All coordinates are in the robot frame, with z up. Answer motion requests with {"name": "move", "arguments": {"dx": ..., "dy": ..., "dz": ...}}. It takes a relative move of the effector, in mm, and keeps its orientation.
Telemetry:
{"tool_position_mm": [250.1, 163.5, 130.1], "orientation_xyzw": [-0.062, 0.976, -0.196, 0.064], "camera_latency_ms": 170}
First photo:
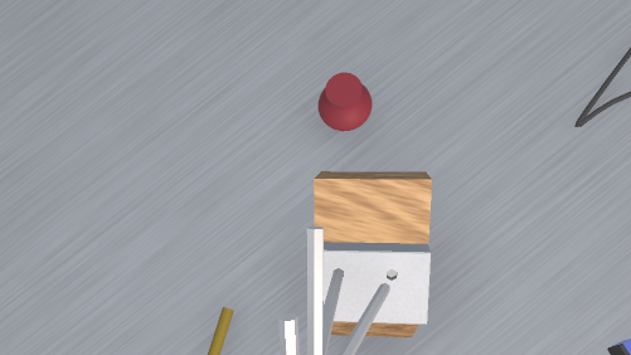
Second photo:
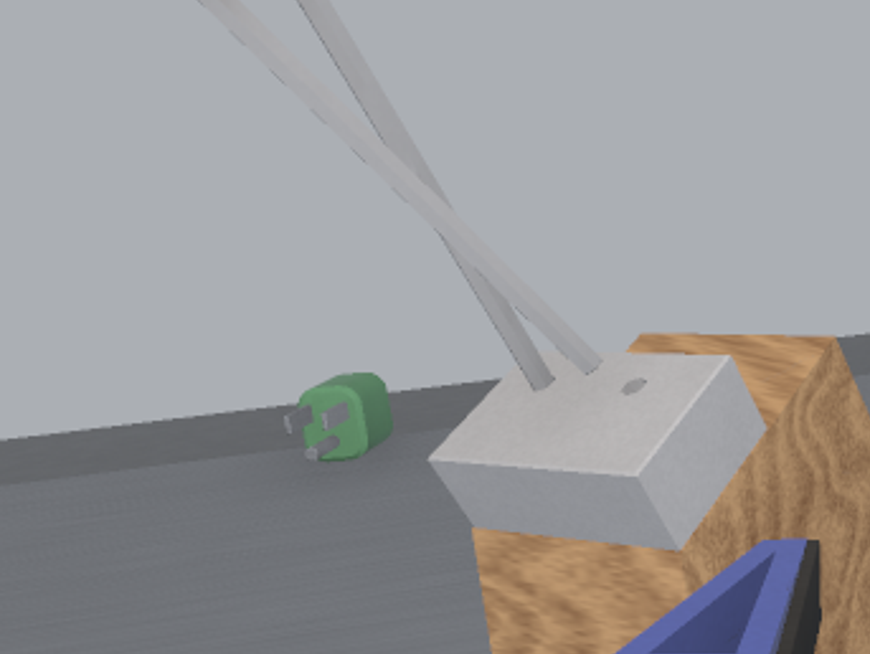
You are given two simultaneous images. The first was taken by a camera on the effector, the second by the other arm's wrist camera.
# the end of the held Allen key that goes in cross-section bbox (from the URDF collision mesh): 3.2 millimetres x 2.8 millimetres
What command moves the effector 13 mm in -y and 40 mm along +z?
{"name": "move", "arguments": {"dx": 0.0, "dy": -13.0, "dz": 40.0}}
